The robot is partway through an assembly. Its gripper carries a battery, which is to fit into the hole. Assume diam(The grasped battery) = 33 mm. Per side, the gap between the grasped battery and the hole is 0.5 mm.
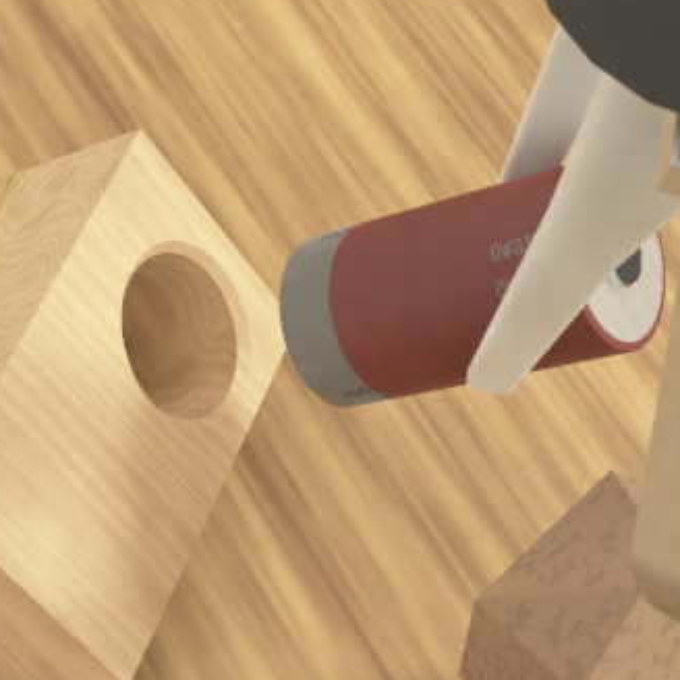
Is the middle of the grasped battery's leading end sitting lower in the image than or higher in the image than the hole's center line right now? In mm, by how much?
lower, 4.4 mm
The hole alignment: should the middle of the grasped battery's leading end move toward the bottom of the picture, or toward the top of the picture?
up
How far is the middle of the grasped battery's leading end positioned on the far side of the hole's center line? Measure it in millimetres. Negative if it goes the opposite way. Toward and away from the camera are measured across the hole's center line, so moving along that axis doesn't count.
3.3
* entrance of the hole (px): (188, 334)
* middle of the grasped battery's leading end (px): (333, 322)
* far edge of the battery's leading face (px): (382, 309)
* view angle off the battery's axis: 53 degrees
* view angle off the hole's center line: 48 degrees
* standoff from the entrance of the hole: 33.9 mm
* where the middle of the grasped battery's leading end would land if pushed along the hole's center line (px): (203, 353)
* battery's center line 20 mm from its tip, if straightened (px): (419, 301)
